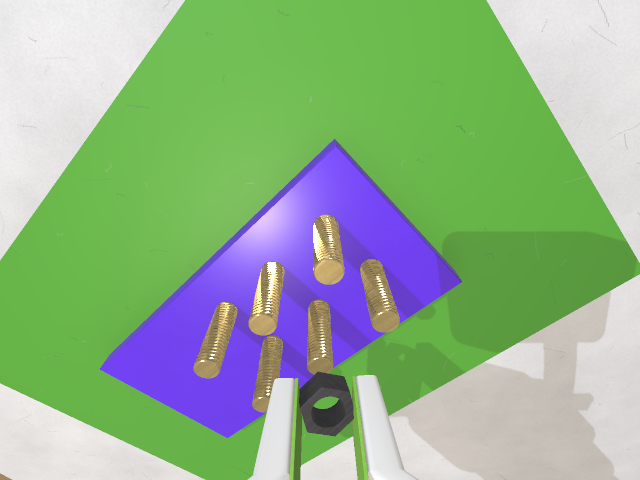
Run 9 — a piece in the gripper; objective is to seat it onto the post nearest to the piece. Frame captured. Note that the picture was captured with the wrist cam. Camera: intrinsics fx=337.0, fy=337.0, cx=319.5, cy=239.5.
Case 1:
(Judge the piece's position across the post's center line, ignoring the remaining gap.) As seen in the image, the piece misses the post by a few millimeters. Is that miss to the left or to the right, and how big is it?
To the right, 1.0 mm

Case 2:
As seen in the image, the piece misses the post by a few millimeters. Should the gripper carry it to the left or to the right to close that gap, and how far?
To the left, 1.0 mm

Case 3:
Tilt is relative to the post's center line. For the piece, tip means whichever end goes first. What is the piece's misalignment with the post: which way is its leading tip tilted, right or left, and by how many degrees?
Left, 8 degrees

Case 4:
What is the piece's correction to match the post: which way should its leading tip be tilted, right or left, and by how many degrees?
Right, 8 degrees

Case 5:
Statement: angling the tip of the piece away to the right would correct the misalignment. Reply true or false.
true

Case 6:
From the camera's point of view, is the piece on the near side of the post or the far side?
The near side.

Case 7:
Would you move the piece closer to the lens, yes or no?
No

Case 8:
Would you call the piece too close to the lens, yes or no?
Yes

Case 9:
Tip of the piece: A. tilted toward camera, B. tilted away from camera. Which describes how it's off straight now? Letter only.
B

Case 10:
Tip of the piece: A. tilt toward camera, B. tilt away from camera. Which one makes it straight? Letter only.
A

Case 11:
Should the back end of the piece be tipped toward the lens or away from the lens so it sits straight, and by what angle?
Away from the lens, 17°
